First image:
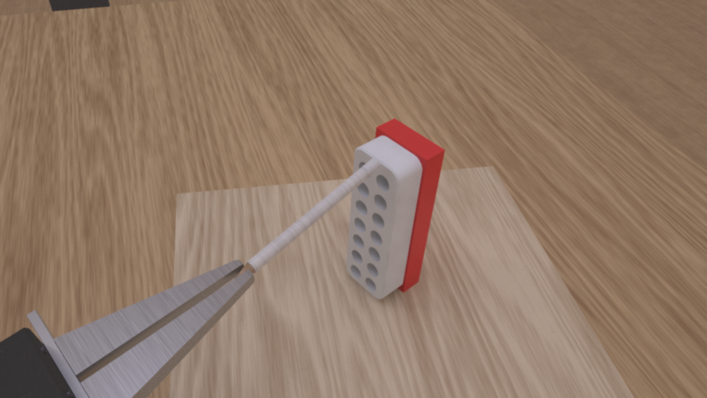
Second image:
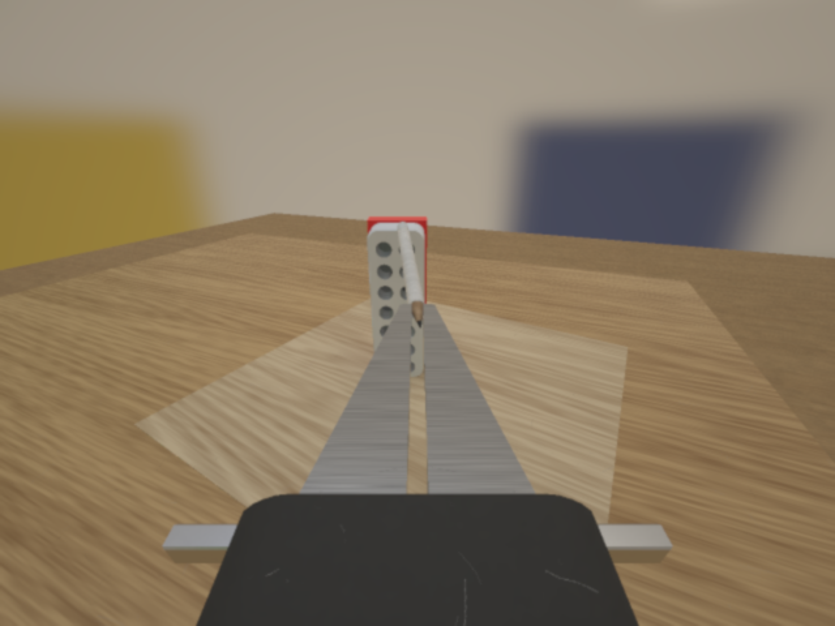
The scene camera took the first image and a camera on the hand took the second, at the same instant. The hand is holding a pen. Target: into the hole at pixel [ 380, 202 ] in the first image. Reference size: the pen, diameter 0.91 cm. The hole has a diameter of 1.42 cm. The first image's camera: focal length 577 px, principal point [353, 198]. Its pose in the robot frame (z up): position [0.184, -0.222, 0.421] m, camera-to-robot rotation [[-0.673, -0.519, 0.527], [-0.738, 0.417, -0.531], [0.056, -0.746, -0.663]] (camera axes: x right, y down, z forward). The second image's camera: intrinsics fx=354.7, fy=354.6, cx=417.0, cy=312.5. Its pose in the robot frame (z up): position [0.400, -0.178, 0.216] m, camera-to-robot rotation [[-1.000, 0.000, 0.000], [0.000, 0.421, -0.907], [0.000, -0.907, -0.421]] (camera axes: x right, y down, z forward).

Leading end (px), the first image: [376, 162]
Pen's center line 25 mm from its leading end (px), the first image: [354, 181]
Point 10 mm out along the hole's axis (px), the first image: [371, 207]
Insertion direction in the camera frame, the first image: [0.74, -0.42, 0.53]
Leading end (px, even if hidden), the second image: [402, 226]
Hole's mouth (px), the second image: [407, 272]
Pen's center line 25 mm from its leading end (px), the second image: [404, 238]
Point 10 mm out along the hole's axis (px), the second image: [406, 275]
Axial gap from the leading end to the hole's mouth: 5.8 mm
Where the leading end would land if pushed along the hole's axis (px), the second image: [402, 225]
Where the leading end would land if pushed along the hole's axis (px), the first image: [382, 159]
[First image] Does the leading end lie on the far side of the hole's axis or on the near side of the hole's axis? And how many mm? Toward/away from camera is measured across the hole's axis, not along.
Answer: 30.0 mm to the near side
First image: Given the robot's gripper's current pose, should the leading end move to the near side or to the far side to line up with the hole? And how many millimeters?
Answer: 30.0 mm to the far side
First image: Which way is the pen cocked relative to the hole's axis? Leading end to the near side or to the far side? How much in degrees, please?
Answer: 3° to the near side
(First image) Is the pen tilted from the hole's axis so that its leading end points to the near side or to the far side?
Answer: Near side
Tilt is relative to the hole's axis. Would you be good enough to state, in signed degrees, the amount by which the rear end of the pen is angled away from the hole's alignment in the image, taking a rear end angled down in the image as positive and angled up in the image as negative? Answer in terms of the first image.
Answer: +10°
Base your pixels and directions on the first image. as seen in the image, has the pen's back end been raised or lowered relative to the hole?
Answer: it's been lowered.
